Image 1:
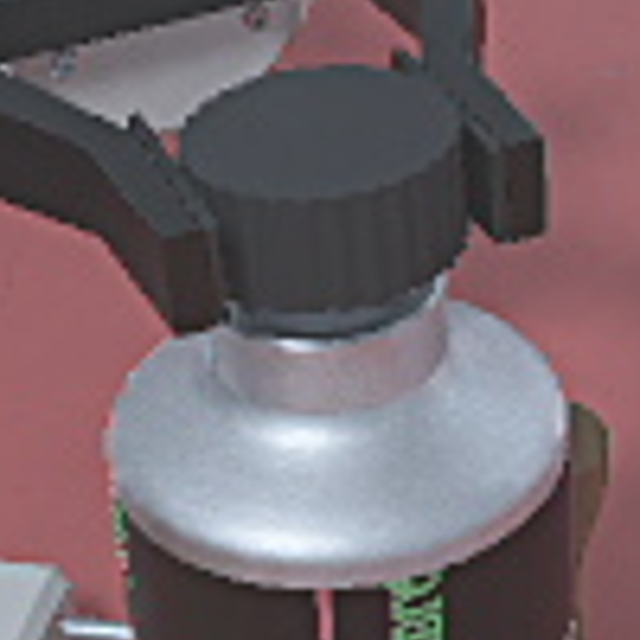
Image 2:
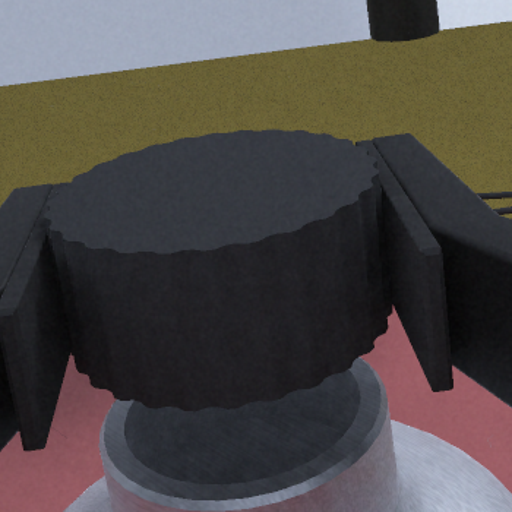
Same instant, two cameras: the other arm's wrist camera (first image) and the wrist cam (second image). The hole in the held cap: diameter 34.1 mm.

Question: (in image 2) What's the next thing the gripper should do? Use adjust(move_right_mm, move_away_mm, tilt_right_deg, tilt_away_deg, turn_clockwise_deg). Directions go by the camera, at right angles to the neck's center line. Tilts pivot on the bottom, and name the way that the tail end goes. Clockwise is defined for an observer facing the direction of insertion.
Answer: adjust(-0.5, -4.7, -1, 1, 0)
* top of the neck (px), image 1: (324, 276)
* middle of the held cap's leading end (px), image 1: (329, 237)
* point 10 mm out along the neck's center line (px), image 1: (319, 215)
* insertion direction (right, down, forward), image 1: [0.07, 0.89, 0.45]
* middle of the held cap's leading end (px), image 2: (231, 313)
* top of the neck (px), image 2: (241, 404)
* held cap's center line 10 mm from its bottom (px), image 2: (219, 236)
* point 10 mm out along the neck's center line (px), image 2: (228, 326)
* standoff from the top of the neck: 9.1 mm
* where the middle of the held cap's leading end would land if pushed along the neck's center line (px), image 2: (242, 381)
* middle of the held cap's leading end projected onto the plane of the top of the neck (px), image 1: (334, 293)
